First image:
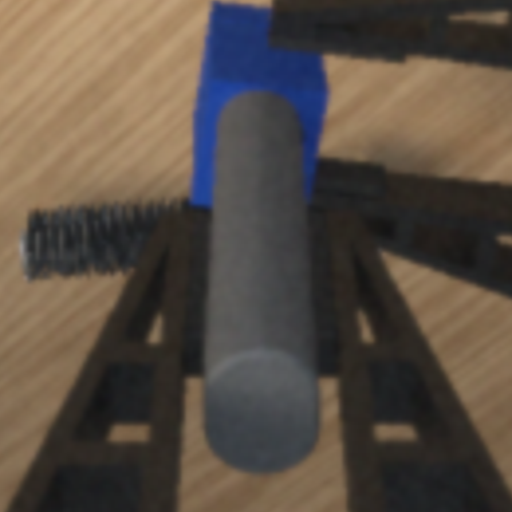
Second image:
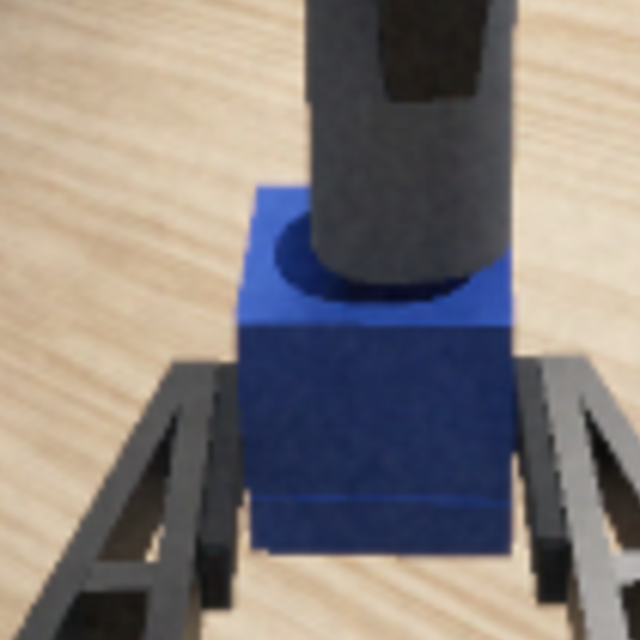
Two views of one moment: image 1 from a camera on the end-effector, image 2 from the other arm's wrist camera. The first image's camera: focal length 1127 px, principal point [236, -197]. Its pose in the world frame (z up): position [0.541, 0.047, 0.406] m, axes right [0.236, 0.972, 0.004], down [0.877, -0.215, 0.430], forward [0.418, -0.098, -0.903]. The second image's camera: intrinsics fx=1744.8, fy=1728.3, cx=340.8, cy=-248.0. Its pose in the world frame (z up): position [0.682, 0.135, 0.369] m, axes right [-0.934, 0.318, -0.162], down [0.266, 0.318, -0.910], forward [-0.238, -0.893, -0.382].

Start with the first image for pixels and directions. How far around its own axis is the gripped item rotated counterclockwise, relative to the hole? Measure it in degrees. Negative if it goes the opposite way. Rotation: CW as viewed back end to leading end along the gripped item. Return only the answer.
9
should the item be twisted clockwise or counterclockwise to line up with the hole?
clockwise
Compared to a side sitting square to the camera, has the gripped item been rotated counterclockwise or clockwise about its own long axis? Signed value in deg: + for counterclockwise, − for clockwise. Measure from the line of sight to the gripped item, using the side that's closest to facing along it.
0
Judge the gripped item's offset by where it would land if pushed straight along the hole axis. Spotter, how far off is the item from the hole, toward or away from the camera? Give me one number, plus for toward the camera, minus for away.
+2.7 mm
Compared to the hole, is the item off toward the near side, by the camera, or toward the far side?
Toward the near side, 2.7 mm.
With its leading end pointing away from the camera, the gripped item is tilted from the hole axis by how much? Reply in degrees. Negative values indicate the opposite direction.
1
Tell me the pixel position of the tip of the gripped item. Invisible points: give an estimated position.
[258, 137]
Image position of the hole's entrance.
[259, 149]
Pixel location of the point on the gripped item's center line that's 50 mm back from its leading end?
[261, 413]
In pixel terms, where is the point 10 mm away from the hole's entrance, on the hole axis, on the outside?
[262, 192]
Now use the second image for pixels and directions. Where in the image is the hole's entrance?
[377, 250]
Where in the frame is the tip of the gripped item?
[410, 238]
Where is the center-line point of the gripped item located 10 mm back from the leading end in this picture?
[410, 133]
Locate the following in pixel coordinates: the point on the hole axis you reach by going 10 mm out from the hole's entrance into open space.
[374, 148]
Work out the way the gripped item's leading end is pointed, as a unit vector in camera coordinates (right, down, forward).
[0.02, 0.93, 0.36]
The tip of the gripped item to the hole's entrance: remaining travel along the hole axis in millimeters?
0.8 mm
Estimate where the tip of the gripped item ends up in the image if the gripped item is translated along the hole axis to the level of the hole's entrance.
[411, 246]
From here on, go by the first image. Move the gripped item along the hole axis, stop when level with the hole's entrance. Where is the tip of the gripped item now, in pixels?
[258, 133]
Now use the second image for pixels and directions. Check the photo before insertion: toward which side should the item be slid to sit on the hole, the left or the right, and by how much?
The left, 2.7 mm
